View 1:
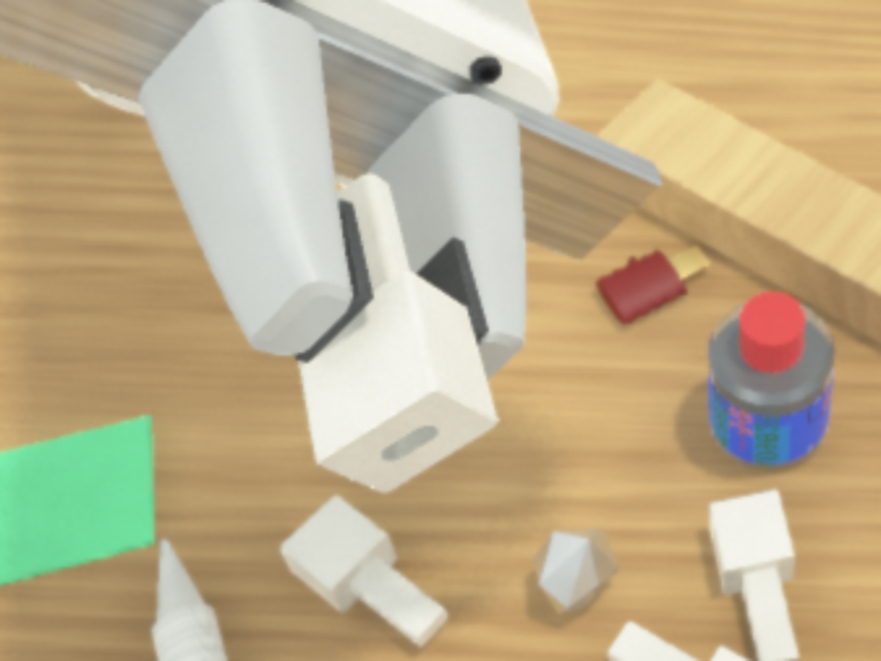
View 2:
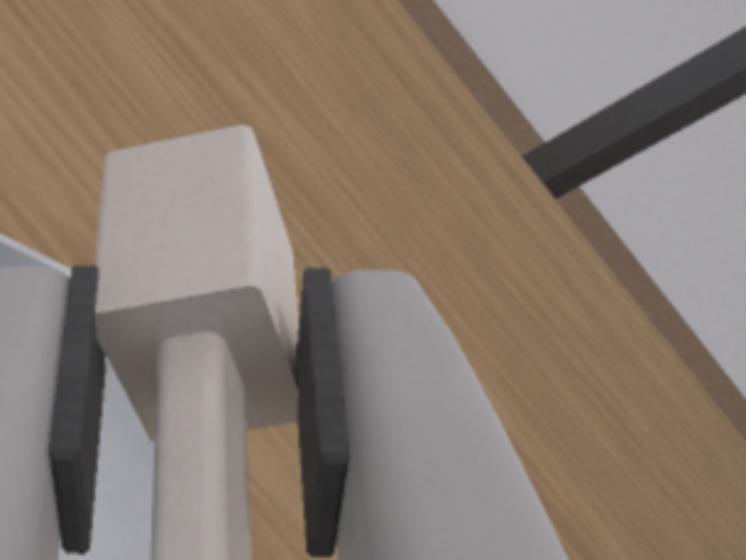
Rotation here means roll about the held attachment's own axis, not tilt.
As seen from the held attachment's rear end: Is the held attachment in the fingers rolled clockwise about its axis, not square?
No
